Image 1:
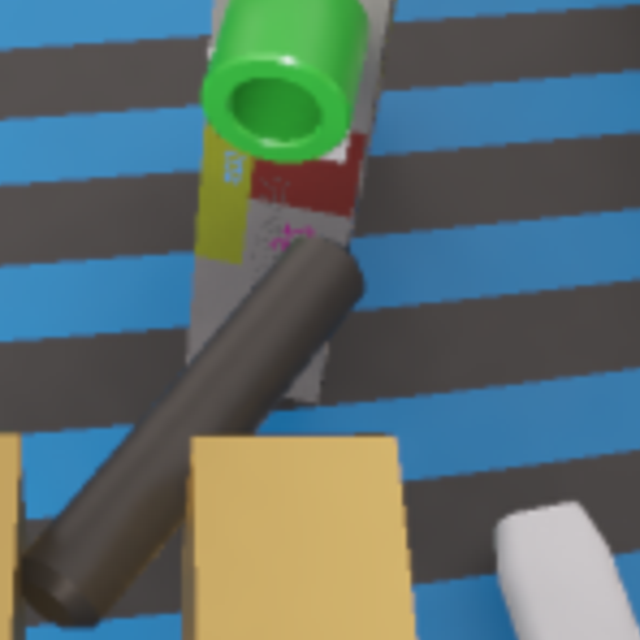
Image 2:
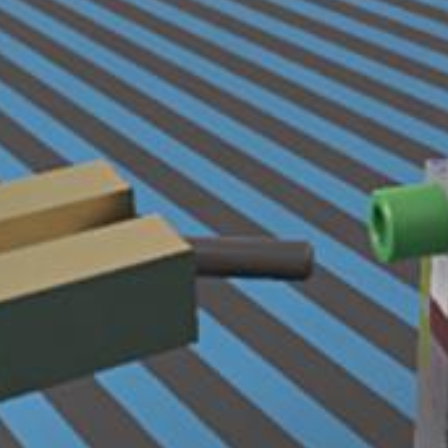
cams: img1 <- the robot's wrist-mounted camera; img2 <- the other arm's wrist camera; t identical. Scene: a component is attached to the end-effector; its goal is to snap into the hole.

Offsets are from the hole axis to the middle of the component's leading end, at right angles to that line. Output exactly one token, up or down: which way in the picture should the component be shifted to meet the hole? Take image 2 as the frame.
up
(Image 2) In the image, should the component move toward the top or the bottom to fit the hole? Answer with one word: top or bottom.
top
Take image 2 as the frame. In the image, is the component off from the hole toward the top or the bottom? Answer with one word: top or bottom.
bottom
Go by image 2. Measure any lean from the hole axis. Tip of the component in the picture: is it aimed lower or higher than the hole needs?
lower
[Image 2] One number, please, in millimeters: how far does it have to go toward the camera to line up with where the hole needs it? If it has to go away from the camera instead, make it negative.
-6.4 mm
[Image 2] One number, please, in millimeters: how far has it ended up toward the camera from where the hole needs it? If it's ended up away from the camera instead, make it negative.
+6.4 mm
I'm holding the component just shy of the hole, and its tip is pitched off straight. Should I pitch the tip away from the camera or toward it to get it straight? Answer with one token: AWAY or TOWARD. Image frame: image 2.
AWAY
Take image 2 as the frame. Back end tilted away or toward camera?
away
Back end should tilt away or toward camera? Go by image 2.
toward
